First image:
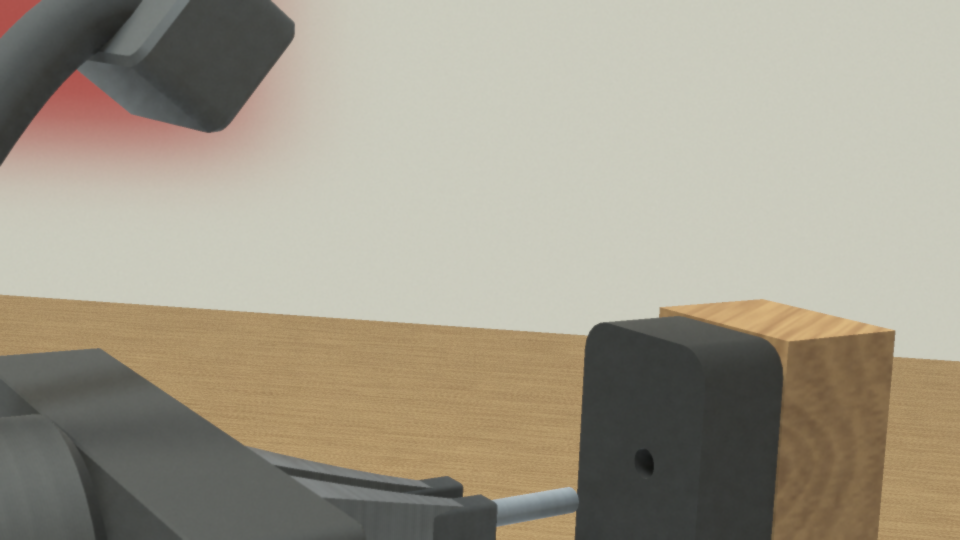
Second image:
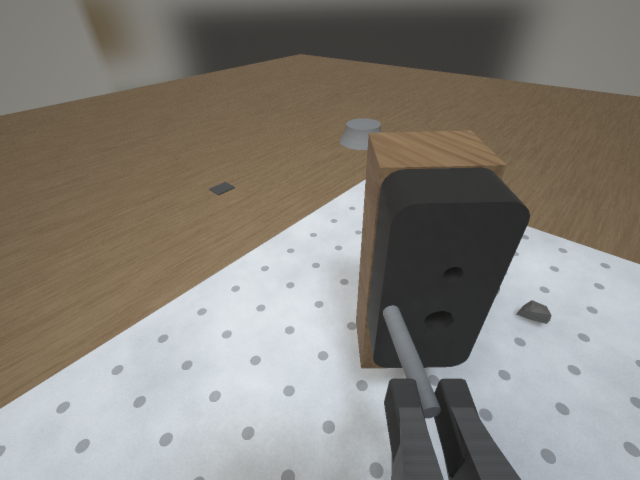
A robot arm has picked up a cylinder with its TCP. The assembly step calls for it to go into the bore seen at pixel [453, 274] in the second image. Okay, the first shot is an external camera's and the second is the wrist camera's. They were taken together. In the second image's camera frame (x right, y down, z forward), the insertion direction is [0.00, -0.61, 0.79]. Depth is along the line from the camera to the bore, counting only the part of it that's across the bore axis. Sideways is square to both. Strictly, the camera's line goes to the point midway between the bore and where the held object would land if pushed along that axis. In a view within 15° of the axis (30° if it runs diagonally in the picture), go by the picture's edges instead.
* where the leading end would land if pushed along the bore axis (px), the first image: [584, 497]
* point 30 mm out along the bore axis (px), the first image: [534, 480]
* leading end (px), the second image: [390, 311]
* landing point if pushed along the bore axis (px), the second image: [388, 302]
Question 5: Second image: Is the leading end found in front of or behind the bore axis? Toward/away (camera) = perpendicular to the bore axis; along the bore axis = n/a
behind
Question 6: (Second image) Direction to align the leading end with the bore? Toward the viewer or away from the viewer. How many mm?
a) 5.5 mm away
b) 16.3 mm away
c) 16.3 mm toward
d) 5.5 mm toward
d
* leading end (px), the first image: [569, 500]
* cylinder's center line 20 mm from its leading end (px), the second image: [409, 358]
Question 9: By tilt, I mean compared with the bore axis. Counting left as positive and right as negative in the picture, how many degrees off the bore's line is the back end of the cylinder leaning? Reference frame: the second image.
-7°
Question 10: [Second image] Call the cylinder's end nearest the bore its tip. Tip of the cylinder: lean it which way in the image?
Right
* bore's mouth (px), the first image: [644, 463]
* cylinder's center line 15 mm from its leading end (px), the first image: [522, 508]
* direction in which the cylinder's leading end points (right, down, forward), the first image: [0.77, -0.03, 0.64]
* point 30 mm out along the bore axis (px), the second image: [487, 349]
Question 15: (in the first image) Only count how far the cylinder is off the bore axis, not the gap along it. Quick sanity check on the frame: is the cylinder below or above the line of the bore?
Below
